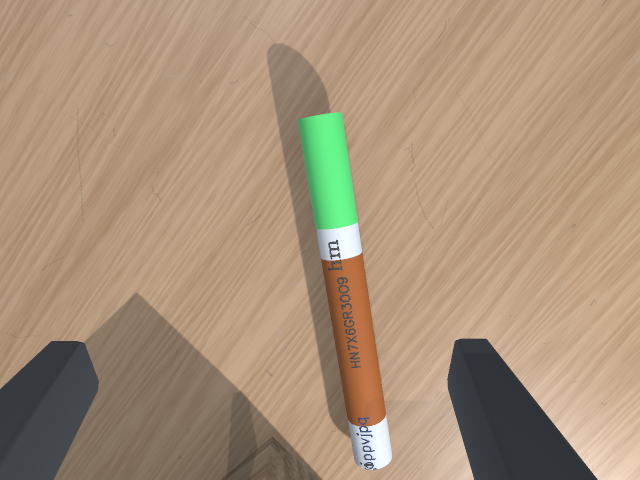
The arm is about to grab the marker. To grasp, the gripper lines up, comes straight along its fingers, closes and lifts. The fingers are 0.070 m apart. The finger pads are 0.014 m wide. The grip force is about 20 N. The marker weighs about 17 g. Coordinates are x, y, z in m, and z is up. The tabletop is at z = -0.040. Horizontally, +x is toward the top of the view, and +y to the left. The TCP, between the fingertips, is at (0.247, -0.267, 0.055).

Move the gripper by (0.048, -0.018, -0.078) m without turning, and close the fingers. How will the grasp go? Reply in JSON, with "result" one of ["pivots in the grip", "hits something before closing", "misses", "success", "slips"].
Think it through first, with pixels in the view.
Open fingertips: (242, 129) and (446, 127)
Their height above the table: 0.017 m
Way in: clear.
The fingers overlap it by 0.001 m from their tips.
They meet a corner or a slope.
That's too steep for friction to hold.
Answer: {"result": "slips"}

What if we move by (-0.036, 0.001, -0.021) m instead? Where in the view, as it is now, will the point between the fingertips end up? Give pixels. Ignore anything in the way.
(279, 453)

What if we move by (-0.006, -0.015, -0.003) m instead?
(345, 384)
